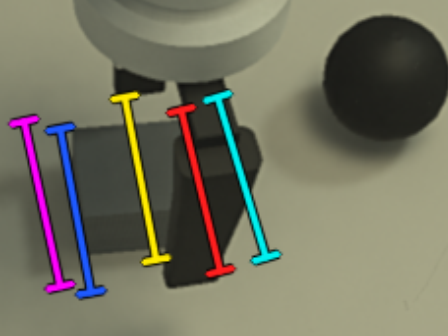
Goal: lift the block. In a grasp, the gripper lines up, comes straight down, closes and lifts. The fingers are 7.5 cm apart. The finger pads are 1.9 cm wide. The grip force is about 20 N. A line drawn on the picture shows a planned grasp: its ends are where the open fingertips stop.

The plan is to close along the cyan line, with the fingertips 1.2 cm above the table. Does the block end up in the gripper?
No.
